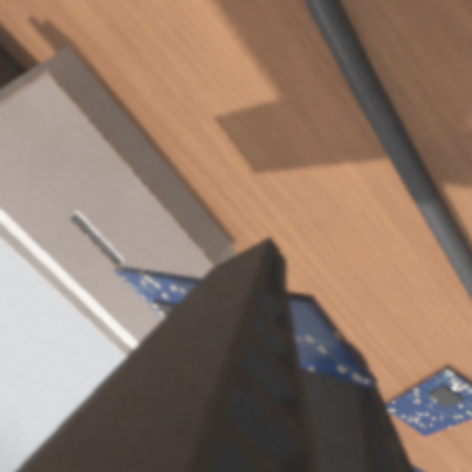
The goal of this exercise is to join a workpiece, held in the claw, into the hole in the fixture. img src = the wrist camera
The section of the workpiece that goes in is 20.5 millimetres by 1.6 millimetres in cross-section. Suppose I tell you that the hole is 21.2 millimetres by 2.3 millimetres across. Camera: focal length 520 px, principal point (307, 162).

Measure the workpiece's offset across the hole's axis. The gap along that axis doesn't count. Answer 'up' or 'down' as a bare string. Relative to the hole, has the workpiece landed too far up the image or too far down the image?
down

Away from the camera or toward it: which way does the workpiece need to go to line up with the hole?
away

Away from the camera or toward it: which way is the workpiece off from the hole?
toward
